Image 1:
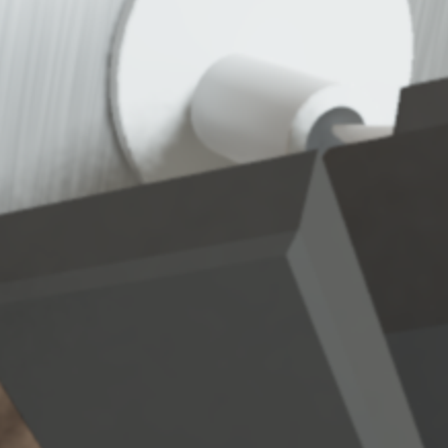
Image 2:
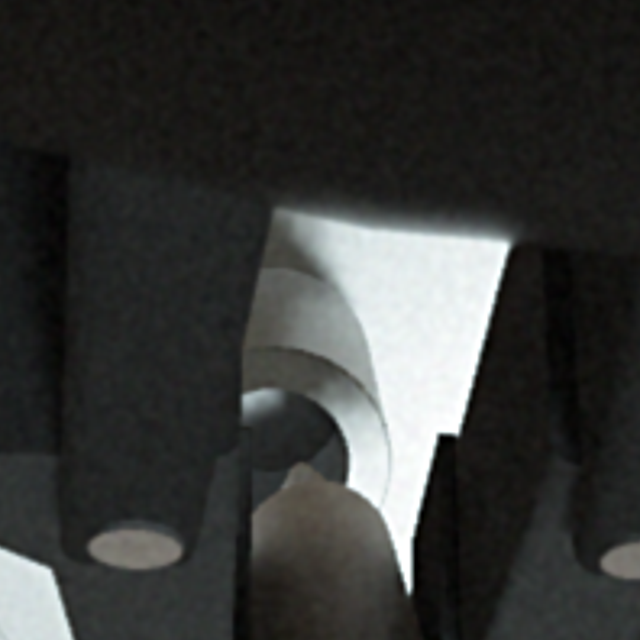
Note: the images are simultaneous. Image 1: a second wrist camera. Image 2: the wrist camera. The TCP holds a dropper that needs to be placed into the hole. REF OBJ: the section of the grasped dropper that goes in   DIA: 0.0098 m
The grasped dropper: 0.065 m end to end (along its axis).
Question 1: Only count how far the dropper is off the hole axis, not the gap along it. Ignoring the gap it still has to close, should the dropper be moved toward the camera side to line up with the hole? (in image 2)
Yes

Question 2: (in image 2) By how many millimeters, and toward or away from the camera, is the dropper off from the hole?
0.8 mm away from the camera.

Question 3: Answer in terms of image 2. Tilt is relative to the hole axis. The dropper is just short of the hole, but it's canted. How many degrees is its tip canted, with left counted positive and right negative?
+1.9°

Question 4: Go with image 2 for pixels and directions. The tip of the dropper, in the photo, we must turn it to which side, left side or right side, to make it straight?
right

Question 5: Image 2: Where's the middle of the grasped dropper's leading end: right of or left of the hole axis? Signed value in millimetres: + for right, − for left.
2.6

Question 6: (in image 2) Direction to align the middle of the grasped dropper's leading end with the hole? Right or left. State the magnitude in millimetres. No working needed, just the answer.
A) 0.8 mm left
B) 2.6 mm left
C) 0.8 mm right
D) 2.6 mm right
B

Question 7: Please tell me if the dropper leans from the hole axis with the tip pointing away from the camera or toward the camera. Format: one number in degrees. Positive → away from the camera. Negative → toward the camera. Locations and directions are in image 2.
-0.2
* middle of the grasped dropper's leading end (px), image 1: [336, 129]
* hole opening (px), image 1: [337, 143]
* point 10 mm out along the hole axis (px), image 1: [371, 156]
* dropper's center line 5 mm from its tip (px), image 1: [352, 135]
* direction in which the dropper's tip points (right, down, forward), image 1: [-0.61, -0.22, 0.76]
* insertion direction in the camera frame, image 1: [-0.62, -0.25, 0.74]
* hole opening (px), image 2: [272, 465]
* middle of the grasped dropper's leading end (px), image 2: [301, 473]
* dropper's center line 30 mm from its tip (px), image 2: [323, 591]
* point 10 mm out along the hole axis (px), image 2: [273, 499]
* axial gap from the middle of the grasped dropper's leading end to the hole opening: 0.2 mm
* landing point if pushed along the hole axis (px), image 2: [301, 472]
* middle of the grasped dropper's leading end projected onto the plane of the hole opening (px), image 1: [335, 129]

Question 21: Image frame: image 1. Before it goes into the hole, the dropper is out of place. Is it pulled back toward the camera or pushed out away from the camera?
Pulled back

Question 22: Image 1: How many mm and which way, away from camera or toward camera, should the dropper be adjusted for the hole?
1.5 mm away from the camera.
